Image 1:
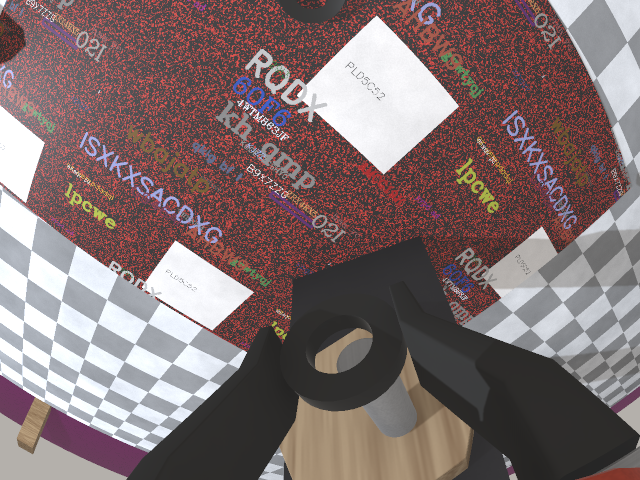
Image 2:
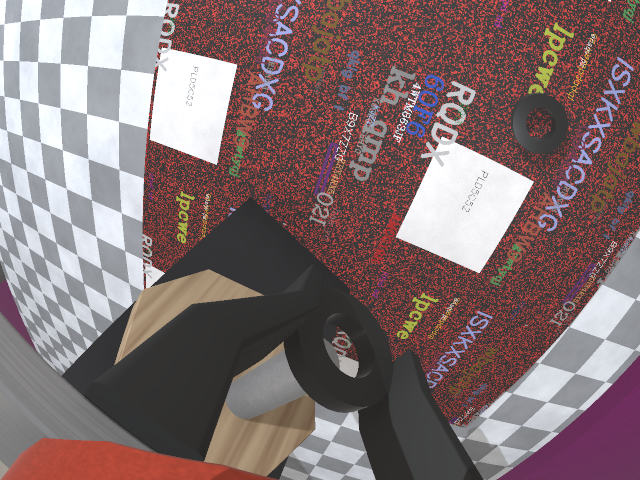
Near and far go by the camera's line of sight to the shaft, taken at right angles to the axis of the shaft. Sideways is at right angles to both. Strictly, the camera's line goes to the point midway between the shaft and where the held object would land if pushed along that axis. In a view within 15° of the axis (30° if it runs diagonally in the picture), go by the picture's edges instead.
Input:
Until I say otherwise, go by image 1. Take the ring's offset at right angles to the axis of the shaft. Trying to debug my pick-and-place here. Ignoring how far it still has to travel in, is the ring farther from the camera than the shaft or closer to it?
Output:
Closer
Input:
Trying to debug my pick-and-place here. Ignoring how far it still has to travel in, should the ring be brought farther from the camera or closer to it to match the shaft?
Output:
Farther
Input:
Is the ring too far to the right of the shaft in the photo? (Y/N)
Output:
N
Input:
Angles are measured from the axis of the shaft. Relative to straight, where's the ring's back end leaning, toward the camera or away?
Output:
It's leaning toward the camera.
